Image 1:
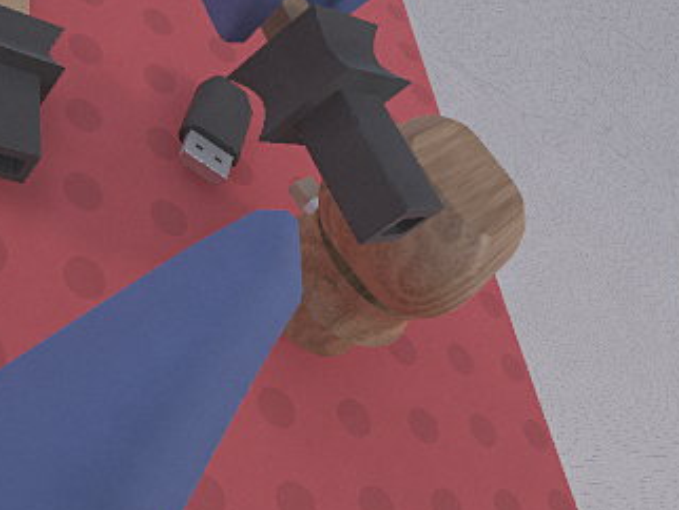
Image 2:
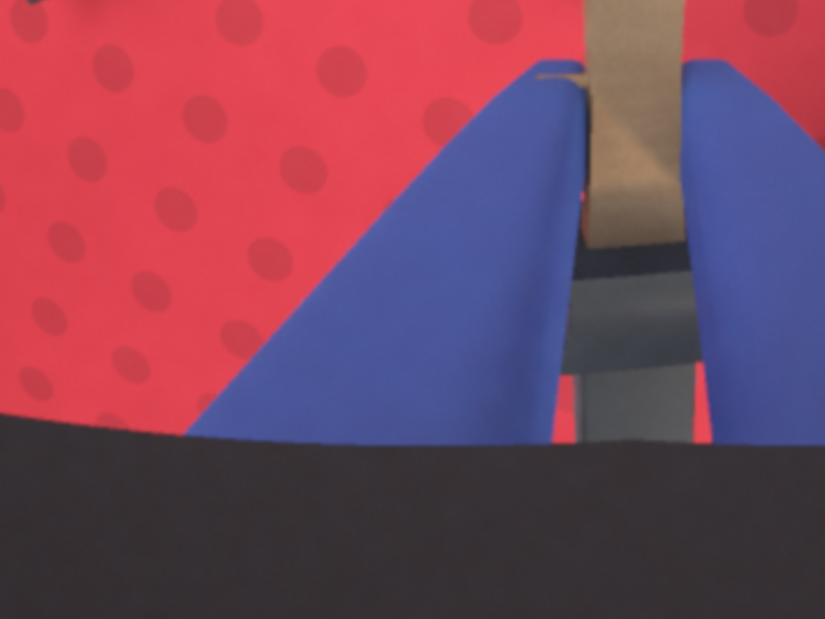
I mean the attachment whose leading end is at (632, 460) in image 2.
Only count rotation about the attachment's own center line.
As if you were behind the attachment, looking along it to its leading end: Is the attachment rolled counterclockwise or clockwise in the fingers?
counterclockwise
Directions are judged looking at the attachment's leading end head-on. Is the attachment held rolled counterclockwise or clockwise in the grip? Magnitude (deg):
clockwise, 10°
